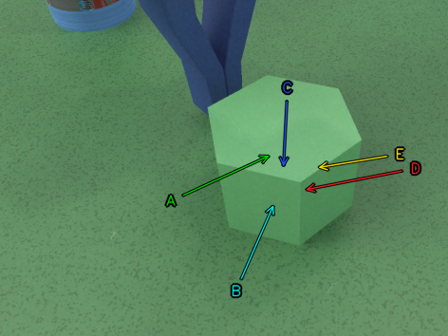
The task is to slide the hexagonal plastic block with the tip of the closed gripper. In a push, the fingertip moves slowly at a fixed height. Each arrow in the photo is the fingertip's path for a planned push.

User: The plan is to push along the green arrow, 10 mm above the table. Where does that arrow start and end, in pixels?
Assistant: From [183, 195] to [268, 156]

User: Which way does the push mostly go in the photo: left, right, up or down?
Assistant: right

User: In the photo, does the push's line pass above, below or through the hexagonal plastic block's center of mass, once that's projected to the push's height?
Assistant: Above it

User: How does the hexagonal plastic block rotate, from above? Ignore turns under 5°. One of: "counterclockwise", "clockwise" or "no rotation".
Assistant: clockwise
